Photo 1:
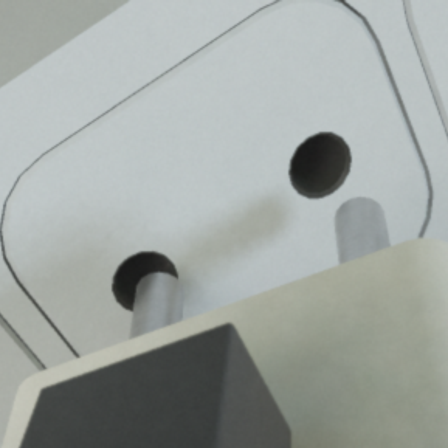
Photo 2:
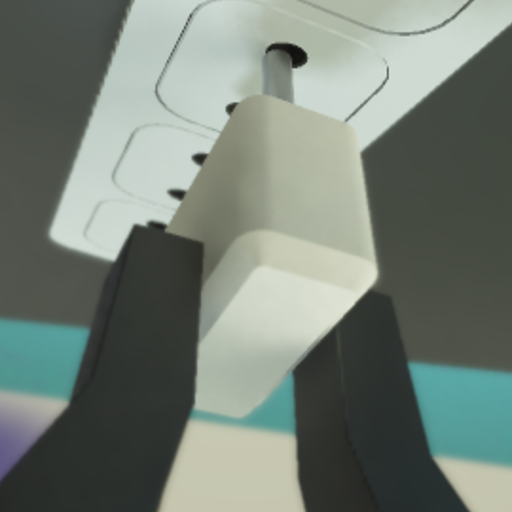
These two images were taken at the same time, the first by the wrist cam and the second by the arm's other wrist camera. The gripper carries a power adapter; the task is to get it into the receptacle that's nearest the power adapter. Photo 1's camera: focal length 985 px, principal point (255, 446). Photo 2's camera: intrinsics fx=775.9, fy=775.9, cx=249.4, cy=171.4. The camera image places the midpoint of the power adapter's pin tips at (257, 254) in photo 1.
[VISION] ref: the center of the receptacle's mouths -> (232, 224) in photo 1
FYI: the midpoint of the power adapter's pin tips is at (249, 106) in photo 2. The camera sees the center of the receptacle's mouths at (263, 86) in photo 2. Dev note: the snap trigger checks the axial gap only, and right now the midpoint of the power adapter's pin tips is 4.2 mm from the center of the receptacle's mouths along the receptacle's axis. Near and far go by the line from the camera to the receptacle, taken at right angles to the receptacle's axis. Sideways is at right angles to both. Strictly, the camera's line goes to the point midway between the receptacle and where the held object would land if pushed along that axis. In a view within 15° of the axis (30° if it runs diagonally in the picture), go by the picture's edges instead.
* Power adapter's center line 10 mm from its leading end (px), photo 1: (257, 320)
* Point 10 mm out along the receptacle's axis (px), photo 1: (273, 272)
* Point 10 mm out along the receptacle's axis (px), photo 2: (250, 141)
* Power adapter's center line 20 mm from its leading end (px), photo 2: (249, 202)
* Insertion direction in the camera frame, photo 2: [0.20, -0.87, 0.44]
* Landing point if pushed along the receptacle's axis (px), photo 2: (254, 83)
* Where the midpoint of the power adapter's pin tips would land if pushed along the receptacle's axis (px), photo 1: (240, 235)
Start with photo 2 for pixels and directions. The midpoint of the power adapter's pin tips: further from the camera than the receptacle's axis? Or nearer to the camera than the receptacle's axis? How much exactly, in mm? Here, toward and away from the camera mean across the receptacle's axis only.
0 mm
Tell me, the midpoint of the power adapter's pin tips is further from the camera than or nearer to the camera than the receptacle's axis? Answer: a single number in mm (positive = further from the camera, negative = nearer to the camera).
0
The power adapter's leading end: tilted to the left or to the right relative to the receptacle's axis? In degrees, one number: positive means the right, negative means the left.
-8.7
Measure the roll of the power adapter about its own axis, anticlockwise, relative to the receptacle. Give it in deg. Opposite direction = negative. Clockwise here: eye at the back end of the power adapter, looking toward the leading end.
-2.6
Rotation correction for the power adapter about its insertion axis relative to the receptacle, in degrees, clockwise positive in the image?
-2.6
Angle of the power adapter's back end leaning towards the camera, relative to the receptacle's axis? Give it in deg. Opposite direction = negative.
19.7
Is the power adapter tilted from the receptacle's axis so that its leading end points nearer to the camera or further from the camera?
Further
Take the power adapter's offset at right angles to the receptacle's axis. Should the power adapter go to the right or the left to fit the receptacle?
It should go to the right.
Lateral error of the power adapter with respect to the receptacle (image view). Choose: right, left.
Left
